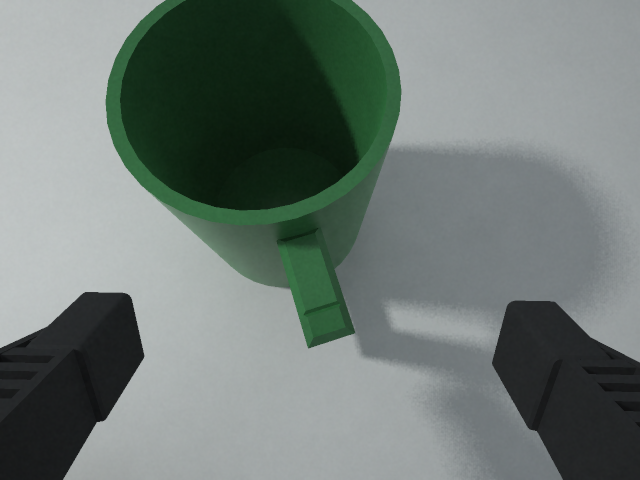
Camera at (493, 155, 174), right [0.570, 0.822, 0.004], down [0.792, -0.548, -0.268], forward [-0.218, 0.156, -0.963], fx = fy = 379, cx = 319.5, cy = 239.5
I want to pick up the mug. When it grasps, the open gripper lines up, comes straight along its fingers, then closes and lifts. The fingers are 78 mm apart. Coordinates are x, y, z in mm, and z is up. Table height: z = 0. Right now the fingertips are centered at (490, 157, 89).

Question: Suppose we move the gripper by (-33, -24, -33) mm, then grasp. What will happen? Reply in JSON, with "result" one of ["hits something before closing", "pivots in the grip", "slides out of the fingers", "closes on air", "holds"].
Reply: {"result": "hits something before closing"}

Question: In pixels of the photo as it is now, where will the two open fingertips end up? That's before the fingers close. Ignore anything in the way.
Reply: (69, 287) and (321, 292)

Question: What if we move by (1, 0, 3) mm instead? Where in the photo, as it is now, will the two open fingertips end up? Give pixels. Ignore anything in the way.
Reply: (135, 331) and (509, 339)

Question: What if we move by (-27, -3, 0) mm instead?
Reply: (72, 239) and (409, 245)
